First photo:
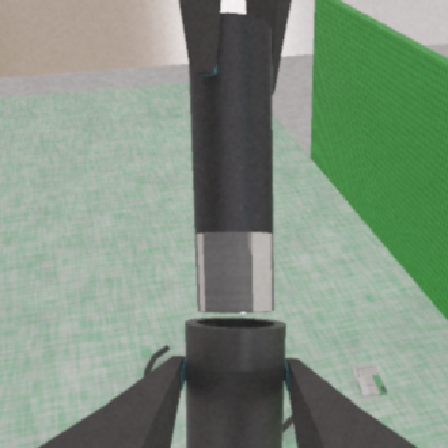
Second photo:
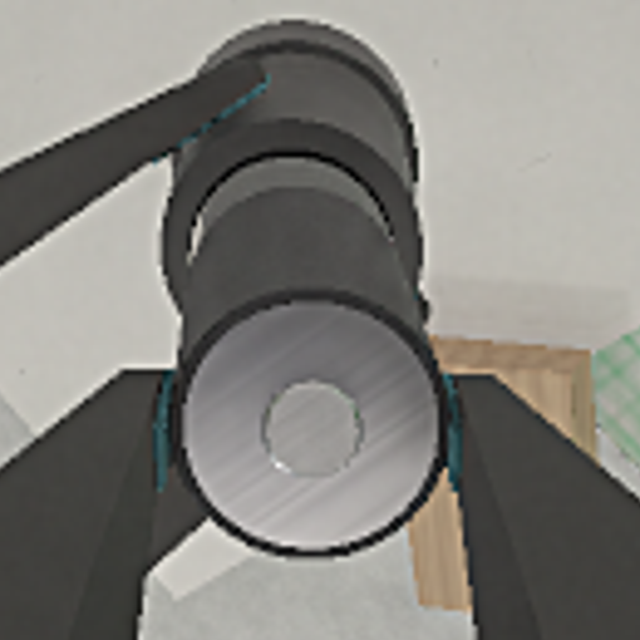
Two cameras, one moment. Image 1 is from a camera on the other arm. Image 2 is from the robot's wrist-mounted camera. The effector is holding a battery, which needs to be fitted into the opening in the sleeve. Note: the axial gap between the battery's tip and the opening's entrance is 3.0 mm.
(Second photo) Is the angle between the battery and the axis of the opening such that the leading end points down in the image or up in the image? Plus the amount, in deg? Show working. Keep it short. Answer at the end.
Leading end at (291, 257)
50 mm back along its center line: (304, 366)
If it were straight, that would be at (286, 403)
The difference has a component of 36.1 px up in the image
At about 11.53 px/mm, that's 36.1 / 11.53 = 3.1 mm
Its tail end leans asin(3.1 / 50) = 4° that way, so its leading end points down in the image
Answer: 4° down
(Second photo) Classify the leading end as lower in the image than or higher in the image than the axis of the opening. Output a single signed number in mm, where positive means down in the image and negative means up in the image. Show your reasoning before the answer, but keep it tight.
Leading end at (291, 257), opening at (292, 250)
Gap along the axis ≈ 3.0 mm
Pushed straight in, it lands at (292, 250)
Its miss has a component of 0.1 px up in the image
Scale that way ≈ 9.27 px/mm
Offset = 0.1 / 9.27 = 0.0 mm
Answer: 0.0
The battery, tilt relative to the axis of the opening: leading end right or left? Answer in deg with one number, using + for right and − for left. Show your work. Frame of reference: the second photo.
Leading end at (291, 257)
50 mm back along its center line: (304, 366)
If it were straight, that would be at (286, 403)
The difference has a component of 19.5 px right
At about 12.07 px/mm, that's 19.5 / 12.07 = 1.6 mm
Its tail end leans asin(1.6 / 50) = 2° that way, so its leading end points left
Answer: -2
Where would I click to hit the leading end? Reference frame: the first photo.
(236, 311)
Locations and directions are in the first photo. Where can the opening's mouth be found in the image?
(236, 322)
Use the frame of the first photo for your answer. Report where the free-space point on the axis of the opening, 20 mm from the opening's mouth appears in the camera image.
(236, 247)
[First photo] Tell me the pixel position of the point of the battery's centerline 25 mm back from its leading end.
(233, 216)
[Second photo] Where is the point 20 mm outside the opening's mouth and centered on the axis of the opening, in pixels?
(290, 300)
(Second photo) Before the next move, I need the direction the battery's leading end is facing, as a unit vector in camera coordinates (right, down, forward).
[-0.12, -0.32, 0.94]
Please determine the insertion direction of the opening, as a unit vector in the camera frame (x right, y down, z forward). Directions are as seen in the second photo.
[-0.09, -0.38, 0.92]
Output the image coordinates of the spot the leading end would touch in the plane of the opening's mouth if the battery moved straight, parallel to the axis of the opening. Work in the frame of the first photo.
(236, 322)
